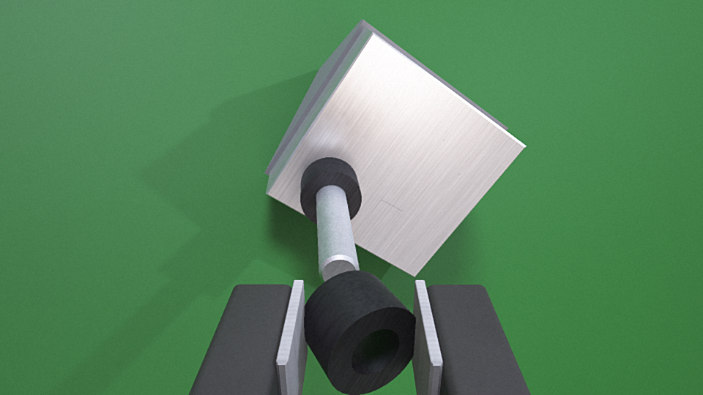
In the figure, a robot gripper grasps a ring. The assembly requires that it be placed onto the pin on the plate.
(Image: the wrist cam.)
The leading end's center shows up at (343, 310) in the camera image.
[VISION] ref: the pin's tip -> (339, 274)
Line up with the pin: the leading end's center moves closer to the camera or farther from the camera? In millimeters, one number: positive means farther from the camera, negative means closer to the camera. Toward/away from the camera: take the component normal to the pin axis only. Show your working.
Leading end at (343, 310), pin at (339, 274)
Gap along the axis ≈ 15.2 mm
Pushed straight on, it lands at (339, 273)
Its miss has a component of 0.9 px closer to the camera
Scale that way ≈ 3.29 px/mm
Offset = 0.9 / 3.29 = 0.3 mm
Answer: 0.3

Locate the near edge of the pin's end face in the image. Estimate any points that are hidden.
(337, 259)

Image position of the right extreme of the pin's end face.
(356, 272)

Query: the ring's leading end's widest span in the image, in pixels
95 px

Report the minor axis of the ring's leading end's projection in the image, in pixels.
67 px

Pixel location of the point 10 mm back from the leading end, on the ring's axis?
(365, 338)

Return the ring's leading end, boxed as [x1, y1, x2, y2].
[299, 269, 384, 349]

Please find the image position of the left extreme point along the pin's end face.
(322, 276)

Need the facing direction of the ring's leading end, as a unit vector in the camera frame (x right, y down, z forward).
[-0.46, -0.39, 0.80]

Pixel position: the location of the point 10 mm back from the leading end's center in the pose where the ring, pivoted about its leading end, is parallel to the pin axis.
(347, 341)
